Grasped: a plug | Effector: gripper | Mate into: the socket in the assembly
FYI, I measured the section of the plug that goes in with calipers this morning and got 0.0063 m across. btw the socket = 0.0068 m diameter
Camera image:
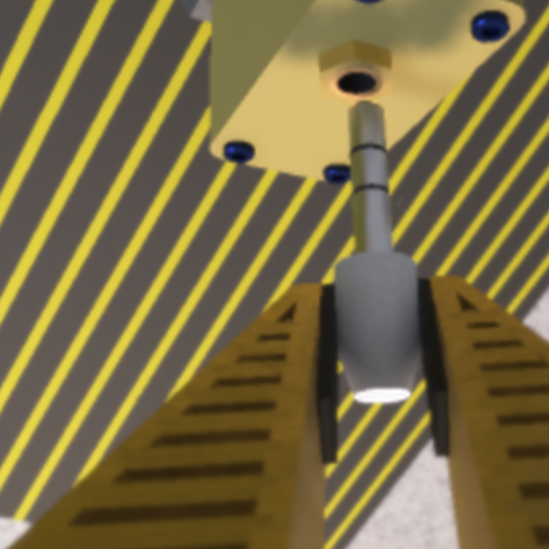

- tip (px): (365, 107)
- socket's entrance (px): (356, 83)
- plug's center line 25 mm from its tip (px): (373, 239)
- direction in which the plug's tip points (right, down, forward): [-0.06, -0.94, 0.32]
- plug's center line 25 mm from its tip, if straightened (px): (373, 239)
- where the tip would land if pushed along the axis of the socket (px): (364, 89)
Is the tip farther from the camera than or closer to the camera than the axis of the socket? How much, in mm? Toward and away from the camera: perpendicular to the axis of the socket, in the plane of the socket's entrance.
2.0 mm farther
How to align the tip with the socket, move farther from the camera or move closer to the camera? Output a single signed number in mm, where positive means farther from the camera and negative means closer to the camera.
-2.0
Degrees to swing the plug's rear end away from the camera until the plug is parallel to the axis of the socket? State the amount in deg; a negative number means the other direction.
0
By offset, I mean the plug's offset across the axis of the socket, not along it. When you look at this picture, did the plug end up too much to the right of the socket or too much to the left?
right
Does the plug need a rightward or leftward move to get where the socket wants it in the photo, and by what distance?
Leftward, 1.4 mm
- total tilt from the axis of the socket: 0°
